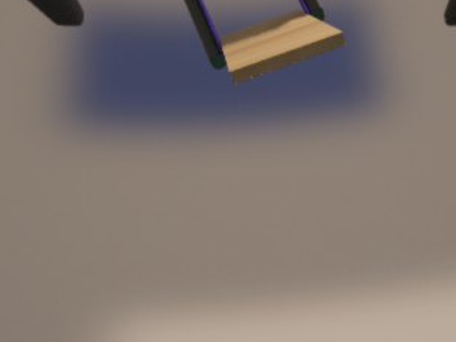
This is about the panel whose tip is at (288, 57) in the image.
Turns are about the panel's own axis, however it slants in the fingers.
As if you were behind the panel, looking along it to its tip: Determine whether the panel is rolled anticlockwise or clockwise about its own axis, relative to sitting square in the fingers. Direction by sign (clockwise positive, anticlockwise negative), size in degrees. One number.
-6.1

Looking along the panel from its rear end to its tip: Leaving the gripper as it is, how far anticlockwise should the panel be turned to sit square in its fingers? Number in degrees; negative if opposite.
-6.1

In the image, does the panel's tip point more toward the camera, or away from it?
toward

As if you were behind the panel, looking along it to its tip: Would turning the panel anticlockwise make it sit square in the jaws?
no
